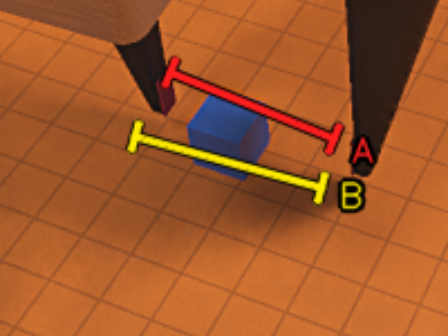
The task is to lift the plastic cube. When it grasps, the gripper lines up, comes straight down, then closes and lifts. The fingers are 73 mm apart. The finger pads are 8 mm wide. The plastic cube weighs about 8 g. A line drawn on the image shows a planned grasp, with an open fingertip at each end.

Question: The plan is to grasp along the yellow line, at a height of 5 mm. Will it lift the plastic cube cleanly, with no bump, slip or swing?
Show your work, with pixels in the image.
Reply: Open fingertips: (135, 136) and (321, 187)
Way in: clear.
The fingers overlap it by 15 mm from their tips.
Width at the pads: 20 mm
Once gripped, the pads press on it head-on.
Weight: about 8 g
Center of mass: (229, 134), 9 mm horizontally from the middle of where it's gripped
The pads can hold that.
Answer: Yes.
